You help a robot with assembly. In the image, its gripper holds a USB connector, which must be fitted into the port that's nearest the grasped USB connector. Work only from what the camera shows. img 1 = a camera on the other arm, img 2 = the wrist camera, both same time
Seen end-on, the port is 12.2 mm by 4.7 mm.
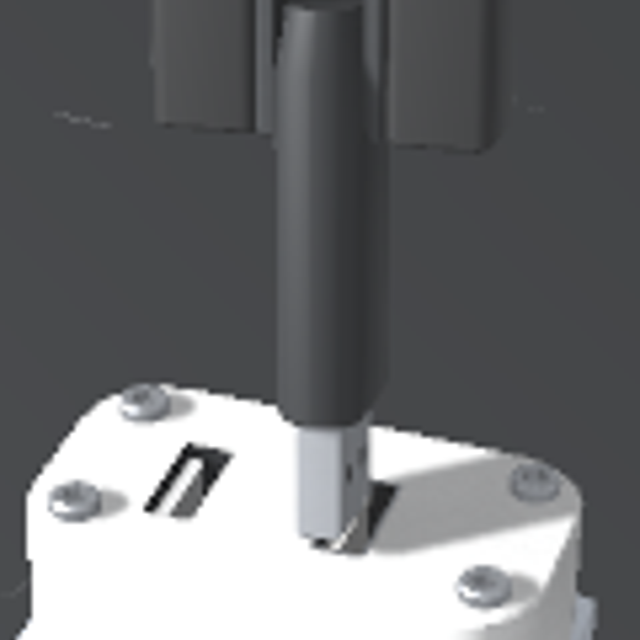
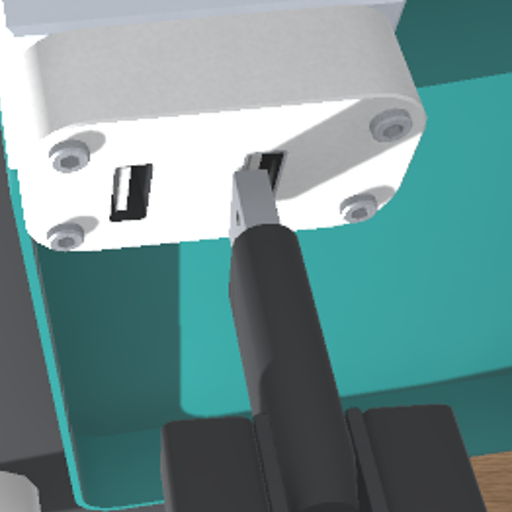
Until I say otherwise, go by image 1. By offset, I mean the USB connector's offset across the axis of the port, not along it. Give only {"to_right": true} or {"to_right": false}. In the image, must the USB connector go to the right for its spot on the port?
{"to_right": true}

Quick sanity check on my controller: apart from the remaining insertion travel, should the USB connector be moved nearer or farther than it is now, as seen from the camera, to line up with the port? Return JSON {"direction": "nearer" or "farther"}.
{"direction": "farther"}

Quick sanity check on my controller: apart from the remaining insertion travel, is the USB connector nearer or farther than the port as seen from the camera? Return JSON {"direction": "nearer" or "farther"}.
{"direction": "nearer"}

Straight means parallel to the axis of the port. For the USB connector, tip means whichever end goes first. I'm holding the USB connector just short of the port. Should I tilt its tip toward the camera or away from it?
Away from the camera.
